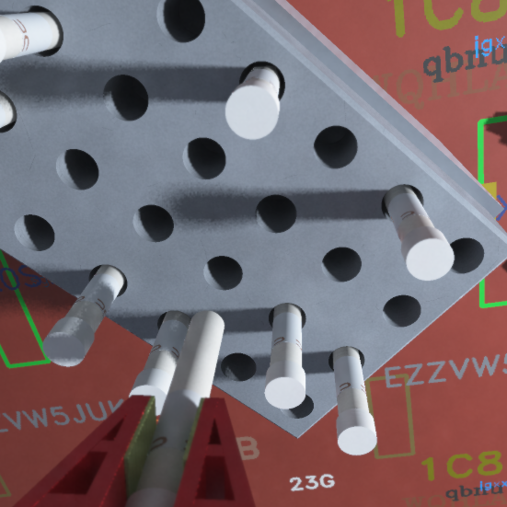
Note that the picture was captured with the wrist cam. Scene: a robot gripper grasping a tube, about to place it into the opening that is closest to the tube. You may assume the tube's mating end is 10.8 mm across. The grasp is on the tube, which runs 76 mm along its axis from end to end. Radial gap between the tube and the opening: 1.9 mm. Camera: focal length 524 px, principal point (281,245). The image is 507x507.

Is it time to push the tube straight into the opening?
Yes. It's lined up and straight, so slide it straight in.
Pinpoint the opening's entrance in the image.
(223,273)
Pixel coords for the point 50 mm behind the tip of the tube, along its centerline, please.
(175,444)
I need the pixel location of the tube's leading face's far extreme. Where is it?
(204,335)
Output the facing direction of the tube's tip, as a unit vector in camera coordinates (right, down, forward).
[0.03, -0.44, 0.90]
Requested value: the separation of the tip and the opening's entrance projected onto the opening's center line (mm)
31.6 mm
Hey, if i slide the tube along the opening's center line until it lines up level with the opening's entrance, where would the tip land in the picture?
(220,275)
